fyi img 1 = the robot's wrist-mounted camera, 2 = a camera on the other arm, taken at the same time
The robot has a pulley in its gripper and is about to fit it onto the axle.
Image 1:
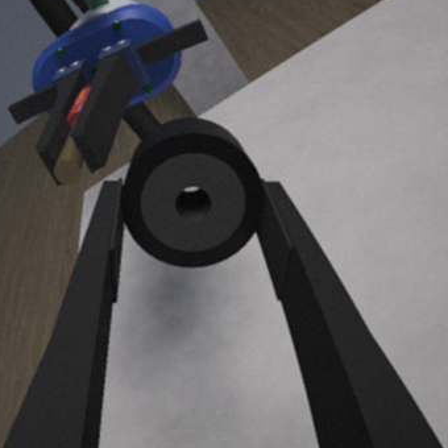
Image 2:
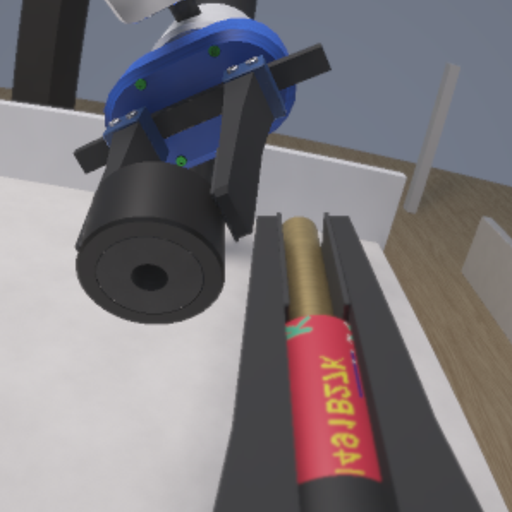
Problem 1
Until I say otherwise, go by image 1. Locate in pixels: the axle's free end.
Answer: (67, 172)
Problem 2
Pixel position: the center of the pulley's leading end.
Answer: (189, 177)
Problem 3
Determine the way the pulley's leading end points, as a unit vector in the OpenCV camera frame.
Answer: [0.08, -0.34, 0.94]
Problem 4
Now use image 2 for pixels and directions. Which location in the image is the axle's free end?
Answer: (298, 233)
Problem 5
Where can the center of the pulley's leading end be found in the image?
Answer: (149, 277)
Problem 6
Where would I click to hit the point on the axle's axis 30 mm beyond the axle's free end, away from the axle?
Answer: (289, 174)
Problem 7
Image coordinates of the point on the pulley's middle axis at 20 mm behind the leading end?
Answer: (156, 222)
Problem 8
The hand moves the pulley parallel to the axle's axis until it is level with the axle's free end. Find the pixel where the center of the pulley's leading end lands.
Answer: (146, 287)
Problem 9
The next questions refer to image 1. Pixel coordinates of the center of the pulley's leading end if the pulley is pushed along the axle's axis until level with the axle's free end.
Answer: (188, 170)
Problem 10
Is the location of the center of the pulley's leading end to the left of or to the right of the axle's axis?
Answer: Right
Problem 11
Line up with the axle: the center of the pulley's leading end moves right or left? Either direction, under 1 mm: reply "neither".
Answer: Left
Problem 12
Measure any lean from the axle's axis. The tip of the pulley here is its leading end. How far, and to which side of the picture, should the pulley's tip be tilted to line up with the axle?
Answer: 3.4° to the left
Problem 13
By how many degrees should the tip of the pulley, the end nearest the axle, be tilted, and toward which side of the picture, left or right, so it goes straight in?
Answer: 3.4° to the left
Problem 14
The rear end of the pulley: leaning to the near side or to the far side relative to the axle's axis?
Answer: Near side
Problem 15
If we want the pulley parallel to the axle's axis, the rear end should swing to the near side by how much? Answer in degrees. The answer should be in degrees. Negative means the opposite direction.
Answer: -10.0
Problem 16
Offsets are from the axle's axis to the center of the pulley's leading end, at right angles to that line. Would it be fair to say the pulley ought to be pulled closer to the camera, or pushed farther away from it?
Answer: pushed
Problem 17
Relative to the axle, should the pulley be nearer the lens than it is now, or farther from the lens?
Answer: Farther
